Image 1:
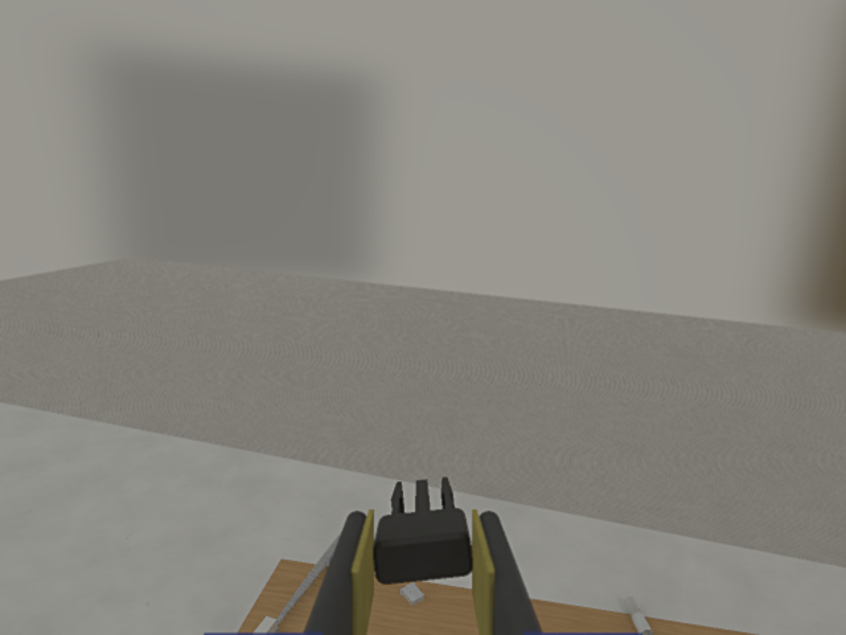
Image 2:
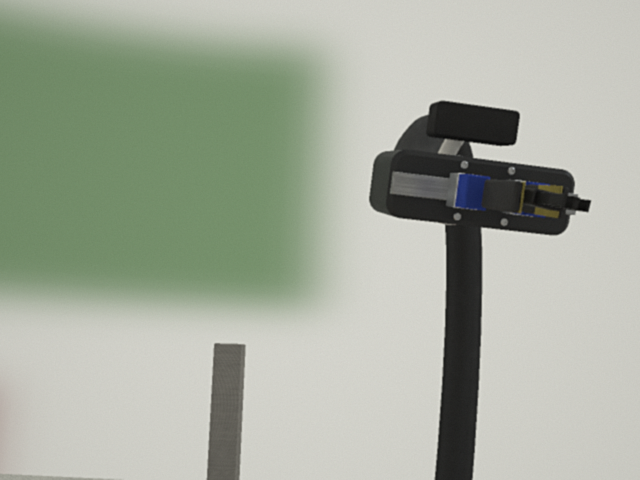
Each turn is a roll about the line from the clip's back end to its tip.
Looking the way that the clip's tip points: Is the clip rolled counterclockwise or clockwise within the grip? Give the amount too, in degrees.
6 degrees counterclockwise
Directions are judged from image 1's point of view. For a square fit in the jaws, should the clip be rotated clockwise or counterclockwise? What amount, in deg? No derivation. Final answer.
6 degrees clockwise
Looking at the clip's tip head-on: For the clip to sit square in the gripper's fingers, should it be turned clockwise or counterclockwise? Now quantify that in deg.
6 degrees counterclockwise
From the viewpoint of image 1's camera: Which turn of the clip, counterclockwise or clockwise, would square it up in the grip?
clockwise
